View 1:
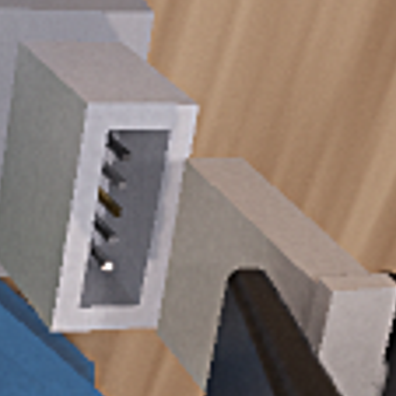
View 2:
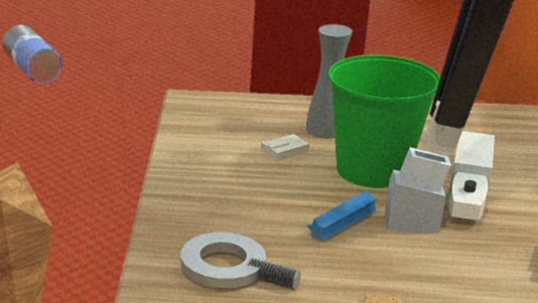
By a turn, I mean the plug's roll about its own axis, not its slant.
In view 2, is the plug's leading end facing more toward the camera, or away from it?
away

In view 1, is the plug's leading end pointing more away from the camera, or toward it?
away
